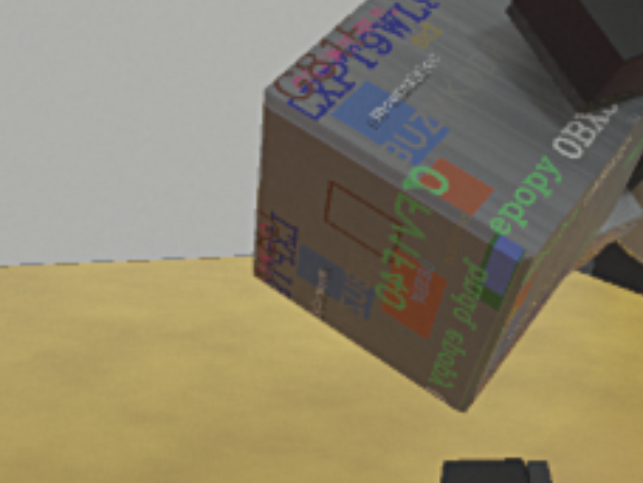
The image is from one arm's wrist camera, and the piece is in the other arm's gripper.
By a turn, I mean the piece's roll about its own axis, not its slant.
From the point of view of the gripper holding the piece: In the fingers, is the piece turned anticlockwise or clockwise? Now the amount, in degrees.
Clockwise, 15°
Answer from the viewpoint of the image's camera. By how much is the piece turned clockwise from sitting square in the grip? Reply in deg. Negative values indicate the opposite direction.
-15
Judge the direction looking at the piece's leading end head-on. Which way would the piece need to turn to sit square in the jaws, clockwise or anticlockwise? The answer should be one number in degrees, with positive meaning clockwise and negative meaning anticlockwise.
15
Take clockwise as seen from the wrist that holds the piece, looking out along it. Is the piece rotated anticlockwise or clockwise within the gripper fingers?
Clockwise
